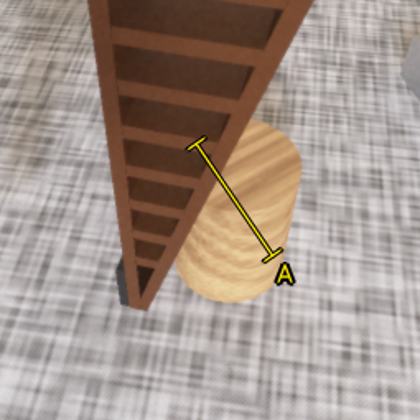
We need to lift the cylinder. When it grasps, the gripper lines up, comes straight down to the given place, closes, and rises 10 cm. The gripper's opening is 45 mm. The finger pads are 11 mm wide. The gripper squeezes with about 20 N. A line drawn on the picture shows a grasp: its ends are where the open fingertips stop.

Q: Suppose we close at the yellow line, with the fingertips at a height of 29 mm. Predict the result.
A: It's held firmly, and lifts cleanly.
